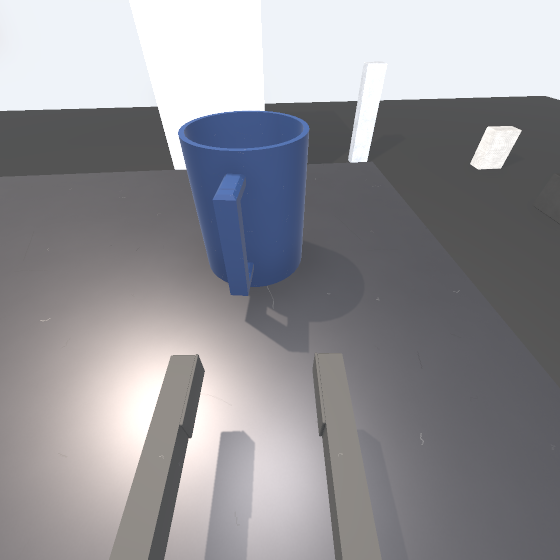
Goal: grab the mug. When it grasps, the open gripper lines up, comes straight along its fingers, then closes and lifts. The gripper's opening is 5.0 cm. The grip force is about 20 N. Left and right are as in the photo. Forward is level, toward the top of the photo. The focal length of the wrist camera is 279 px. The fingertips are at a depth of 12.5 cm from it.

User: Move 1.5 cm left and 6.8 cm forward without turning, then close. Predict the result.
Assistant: It's held firmly, and lifts cleanly.

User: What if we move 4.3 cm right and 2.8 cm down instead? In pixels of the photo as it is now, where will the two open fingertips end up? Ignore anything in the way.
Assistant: [295, 389] and [392, 388]

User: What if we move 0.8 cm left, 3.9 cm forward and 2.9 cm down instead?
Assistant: [210, 329] and [290, 328]
